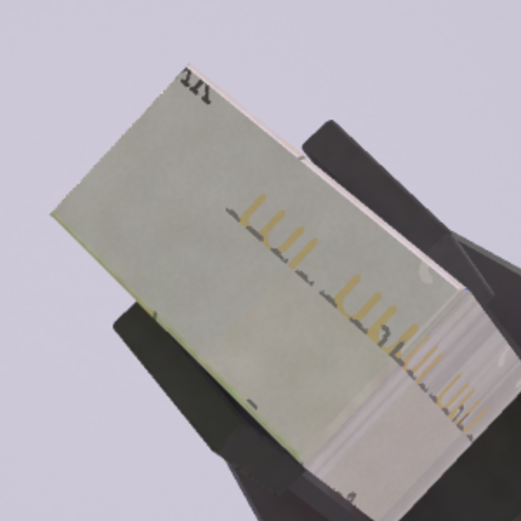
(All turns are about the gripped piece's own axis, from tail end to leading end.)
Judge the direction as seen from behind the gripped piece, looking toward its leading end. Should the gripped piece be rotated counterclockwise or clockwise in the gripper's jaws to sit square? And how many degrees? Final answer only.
counterclockwise, 4°
